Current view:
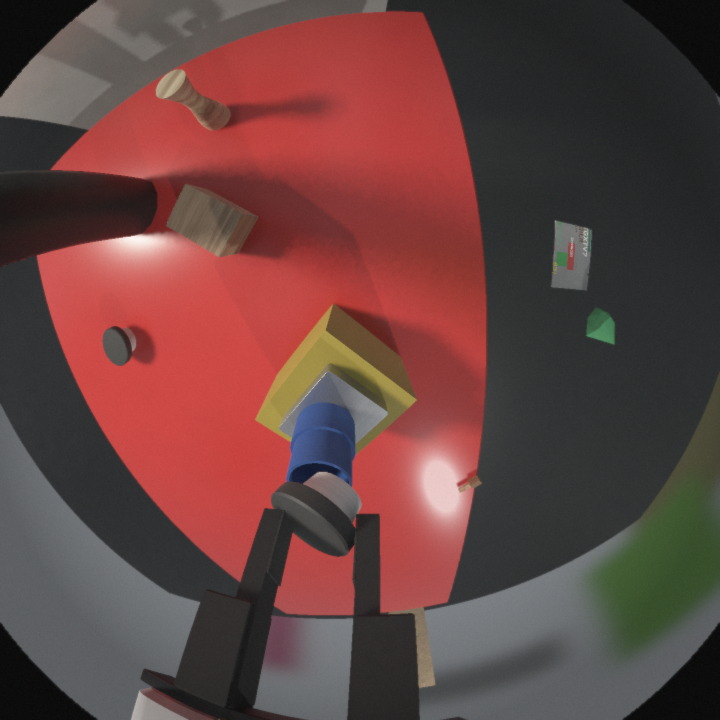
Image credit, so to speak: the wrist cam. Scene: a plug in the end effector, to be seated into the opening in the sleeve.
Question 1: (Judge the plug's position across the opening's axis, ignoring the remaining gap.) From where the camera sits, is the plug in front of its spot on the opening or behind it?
in front
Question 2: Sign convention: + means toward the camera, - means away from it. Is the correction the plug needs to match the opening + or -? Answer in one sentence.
The correction is -.
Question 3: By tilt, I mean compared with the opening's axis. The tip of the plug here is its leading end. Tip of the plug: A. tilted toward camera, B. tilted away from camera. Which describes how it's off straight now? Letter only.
A
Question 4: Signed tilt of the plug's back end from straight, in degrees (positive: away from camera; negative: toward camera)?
+6°
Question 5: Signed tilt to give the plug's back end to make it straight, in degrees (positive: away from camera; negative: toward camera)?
-6°
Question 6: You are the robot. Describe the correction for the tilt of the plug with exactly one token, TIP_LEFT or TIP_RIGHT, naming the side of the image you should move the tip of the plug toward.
TIP_LEFT
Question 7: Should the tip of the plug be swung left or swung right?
It should be swung left.
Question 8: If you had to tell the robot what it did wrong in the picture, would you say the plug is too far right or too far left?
I'd say it's too far right.
